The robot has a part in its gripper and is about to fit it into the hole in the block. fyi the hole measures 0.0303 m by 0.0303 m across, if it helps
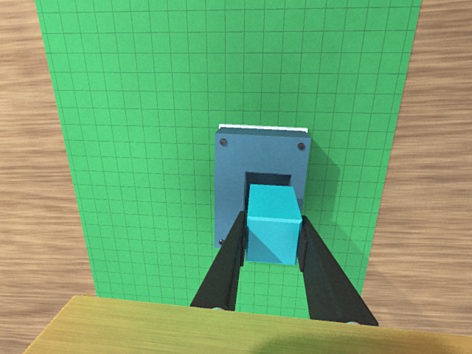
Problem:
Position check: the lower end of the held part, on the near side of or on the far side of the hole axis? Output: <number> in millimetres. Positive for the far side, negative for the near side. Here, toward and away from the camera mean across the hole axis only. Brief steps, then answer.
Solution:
Tip at (269, 203), hole at (267, 194)
Gap along the axis ≈ 11.2 mm
Pushed straight in, it lands at (269, 196)
Its miss has a component of 1.7 px to the far side
Scale that way ≈ 1.34 px/mm
Offset = 1.7 / 1.34 = 1.3 mm
Answer: +1.3
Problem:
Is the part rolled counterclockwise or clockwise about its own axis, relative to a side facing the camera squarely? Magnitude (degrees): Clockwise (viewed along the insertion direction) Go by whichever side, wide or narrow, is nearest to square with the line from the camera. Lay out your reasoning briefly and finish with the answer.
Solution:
Across its tip, its midline runs from (251, 202) to (288, 204)
Square to the camera, that would run from (251, 204) to (288, 202)
So it's rolled about 8° clockwise
Answer: 8 deg clockwise
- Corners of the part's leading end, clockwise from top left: (252, 185), (290, 187), (286, 221), (250, 218)
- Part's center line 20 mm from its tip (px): (270, 218)
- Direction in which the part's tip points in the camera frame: [0.09, -0.35, 0.93]
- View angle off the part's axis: 26 deg
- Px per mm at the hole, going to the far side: 1.3
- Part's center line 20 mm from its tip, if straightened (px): (270, 218)
